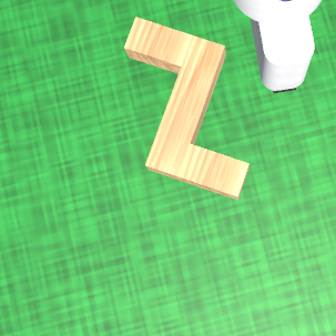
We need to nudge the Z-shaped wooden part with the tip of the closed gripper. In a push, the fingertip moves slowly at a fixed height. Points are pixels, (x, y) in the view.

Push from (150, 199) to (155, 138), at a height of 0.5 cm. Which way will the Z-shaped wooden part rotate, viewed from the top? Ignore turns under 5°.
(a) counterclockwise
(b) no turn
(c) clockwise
c
